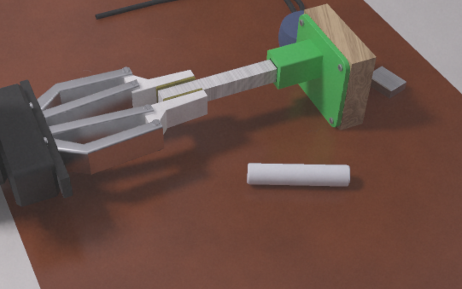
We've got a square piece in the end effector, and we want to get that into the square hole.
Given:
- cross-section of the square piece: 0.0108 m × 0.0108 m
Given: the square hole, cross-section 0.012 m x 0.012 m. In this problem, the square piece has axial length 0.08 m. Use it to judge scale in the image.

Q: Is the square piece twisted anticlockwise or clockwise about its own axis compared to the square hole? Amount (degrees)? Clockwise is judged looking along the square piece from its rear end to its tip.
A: Hard to tell from this view: probably between 9 degrees clockwise and 20 degrees anticlockwise. I'd look again from closer, or from another side.
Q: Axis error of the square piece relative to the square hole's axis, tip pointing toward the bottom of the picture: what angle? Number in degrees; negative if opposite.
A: 0
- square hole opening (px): (273, 69)
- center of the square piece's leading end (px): (272, 70)
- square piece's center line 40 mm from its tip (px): (217, 86)
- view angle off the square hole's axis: 67 degrees
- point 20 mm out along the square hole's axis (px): (245, 77)
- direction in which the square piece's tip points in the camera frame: [0.93, -0.30, 0.22]
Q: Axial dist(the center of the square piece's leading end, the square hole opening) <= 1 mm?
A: yes
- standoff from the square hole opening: 0.2 mm
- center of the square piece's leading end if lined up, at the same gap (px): (272, 70)
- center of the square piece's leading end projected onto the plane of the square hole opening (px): (273, 70)
